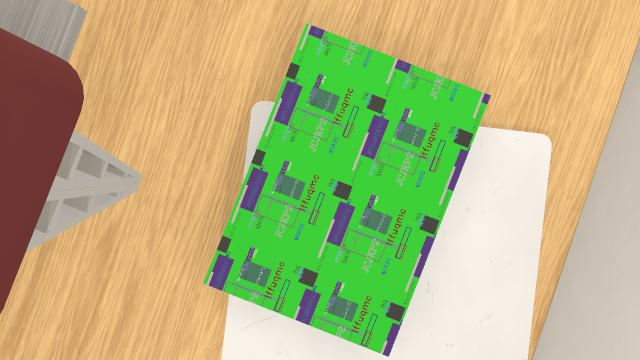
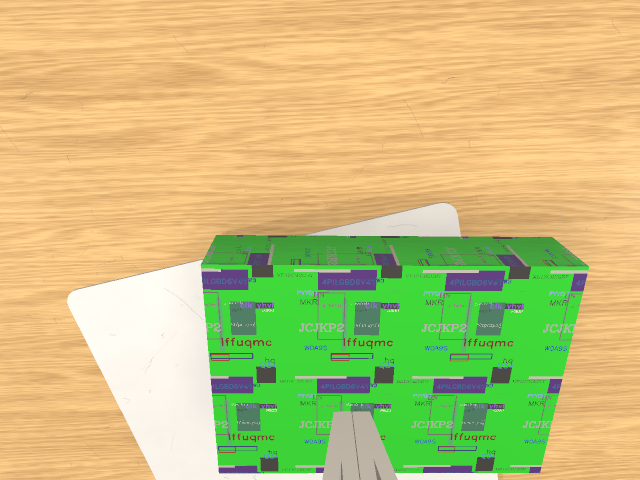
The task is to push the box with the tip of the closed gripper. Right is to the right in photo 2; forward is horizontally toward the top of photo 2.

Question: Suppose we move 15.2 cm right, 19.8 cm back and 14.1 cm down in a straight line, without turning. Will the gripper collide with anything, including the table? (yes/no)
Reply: no
